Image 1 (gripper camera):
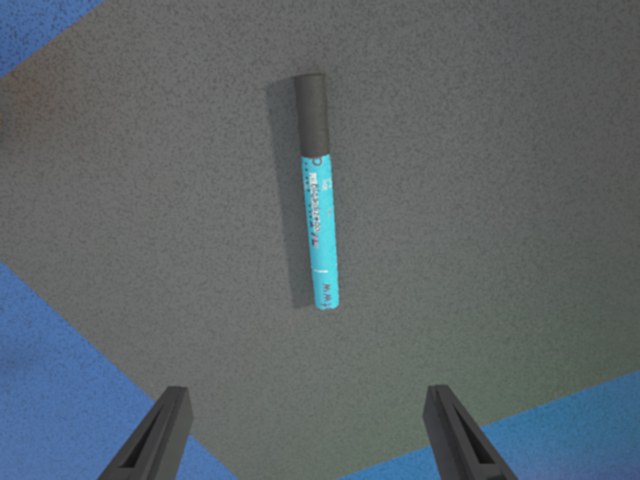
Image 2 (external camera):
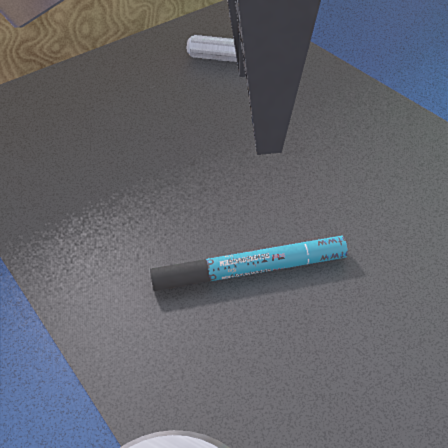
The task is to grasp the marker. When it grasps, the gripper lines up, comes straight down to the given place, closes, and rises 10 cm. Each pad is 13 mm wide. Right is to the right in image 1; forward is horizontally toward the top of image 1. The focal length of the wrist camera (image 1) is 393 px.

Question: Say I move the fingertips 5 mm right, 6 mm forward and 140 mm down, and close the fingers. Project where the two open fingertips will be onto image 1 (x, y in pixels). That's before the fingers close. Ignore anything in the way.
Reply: (261, 200) and (372, 200)

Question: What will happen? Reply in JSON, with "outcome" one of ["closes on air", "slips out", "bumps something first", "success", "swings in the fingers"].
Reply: {"outcome": "success"}

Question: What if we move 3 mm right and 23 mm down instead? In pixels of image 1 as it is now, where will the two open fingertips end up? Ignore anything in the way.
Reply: (218, 345) and (414, 345)
